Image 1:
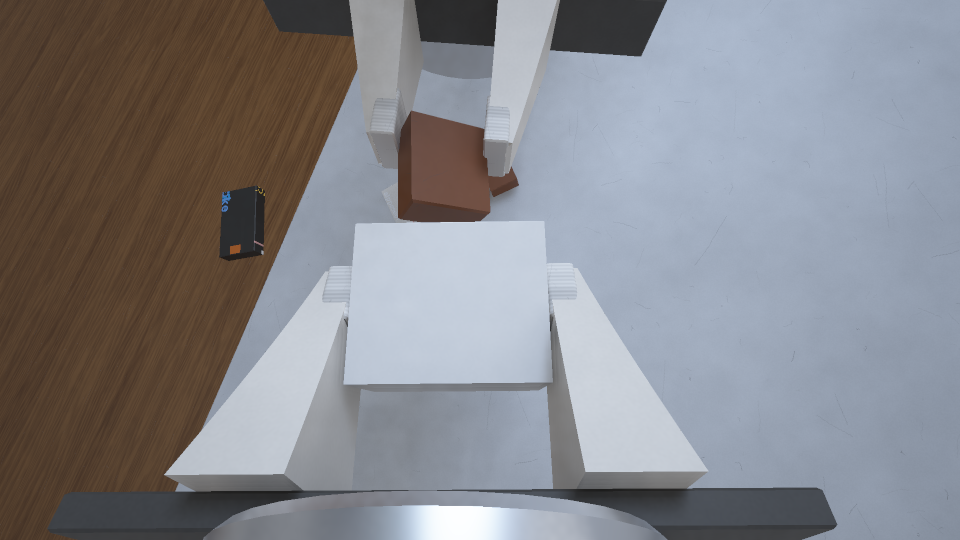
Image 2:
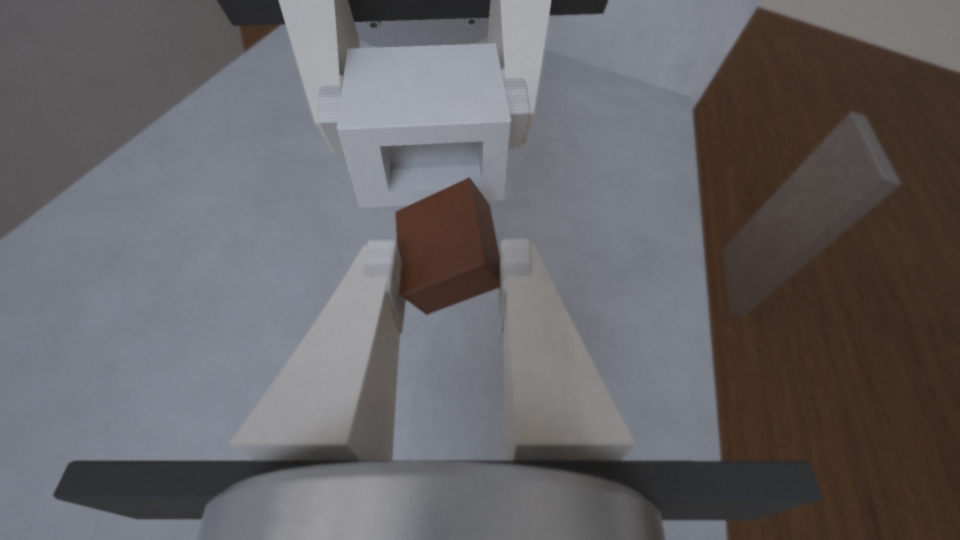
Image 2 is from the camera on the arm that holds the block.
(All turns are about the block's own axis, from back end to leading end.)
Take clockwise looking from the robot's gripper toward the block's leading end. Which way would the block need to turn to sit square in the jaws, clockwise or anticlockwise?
clockwise
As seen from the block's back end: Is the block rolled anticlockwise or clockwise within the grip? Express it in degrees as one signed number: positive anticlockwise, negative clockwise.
26
